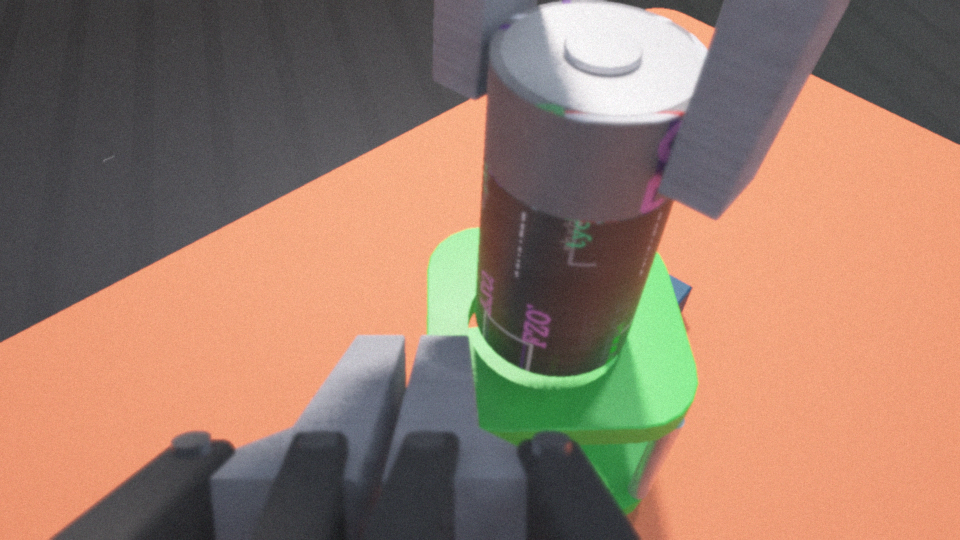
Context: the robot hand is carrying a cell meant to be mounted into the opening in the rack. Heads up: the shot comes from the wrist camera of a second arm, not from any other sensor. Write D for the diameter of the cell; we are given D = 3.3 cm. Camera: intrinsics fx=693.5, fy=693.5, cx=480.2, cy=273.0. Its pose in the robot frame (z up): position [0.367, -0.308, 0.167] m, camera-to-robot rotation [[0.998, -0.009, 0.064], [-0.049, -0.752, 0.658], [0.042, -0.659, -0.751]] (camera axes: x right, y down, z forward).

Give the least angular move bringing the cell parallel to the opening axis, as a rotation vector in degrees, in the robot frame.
[0, 0, 0]
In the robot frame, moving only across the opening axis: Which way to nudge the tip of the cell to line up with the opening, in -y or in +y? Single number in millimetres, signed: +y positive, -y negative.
0.9
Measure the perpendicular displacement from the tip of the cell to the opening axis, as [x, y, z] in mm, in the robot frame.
[-0.7, 0.9, 0.0]
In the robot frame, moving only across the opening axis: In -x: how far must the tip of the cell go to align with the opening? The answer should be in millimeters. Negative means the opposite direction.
0.7
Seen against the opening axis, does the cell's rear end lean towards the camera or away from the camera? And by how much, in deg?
0°
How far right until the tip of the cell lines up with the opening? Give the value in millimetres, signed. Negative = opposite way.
-0.9
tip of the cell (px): (552, 312)
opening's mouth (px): (545, 322)
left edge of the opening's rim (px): (469, 307)
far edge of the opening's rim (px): (556, 266)
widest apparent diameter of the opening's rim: 157 px
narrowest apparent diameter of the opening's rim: 123 px
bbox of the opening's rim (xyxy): [468, 264, 623, 389]
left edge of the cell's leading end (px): (476, 297)
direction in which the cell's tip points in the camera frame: [-0.04, 0.66, 0.75]
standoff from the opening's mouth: 4.6 mm
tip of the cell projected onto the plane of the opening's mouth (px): (549, 325)
